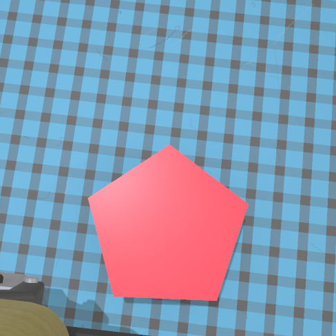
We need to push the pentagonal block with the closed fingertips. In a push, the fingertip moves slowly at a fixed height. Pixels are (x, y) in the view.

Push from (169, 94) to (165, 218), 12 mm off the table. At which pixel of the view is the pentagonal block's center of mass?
(165, 228)

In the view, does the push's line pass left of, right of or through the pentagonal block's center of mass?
Through it

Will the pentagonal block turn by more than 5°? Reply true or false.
false
